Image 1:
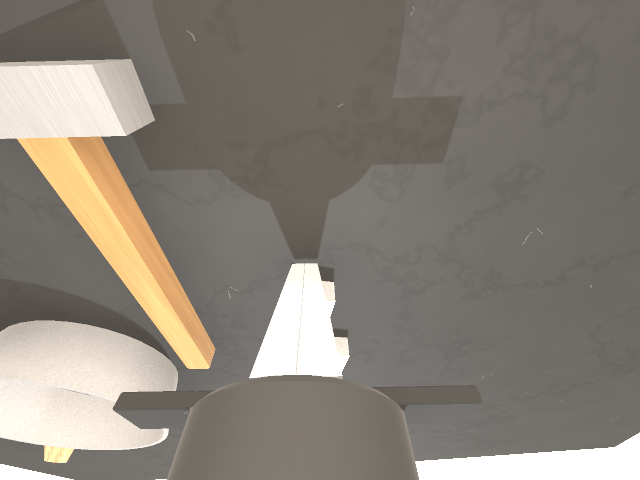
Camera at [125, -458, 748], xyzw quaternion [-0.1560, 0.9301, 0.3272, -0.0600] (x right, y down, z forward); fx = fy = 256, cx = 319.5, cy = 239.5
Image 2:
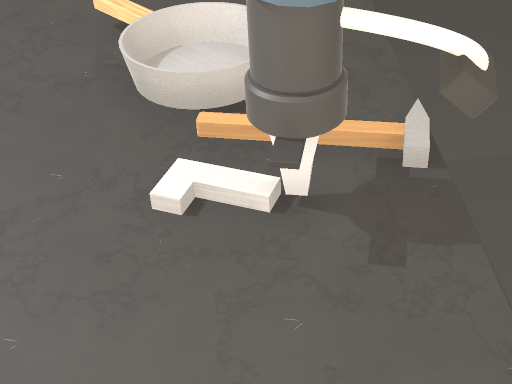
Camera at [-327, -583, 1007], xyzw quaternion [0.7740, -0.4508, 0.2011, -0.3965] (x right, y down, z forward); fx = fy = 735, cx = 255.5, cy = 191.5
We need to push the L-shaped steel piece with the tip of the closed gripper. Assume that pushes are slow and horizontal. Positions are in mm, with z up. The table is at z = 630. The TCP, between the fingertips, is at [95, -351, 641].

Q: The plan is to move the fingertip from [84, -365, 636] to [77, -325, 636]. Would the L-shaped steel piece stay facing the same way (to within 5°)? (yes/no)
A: yes
